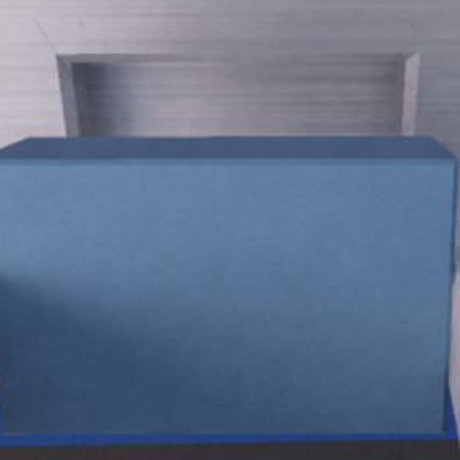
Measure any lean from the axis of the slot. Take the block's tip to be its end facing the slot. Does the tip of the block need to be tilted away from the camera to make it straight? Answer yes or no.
no
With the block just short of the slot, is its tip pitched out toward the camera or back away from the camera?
Back away from the camera
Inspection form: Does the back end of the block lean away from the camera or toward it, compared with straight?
The back end leans 12° toward the camera.
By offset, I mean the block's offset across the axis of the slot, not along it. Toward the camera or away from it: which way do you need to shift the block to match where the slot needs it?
Toward
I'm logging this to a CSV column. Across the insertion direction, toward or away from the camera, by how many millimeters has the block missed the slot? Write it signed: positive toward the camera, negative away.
-1.3
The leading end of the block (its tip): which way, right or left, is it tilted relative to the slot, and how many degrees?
Right, 3°
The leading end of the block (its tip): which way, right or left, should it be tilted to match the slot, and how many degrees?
Left, 3°
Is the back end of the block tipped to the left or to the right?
left
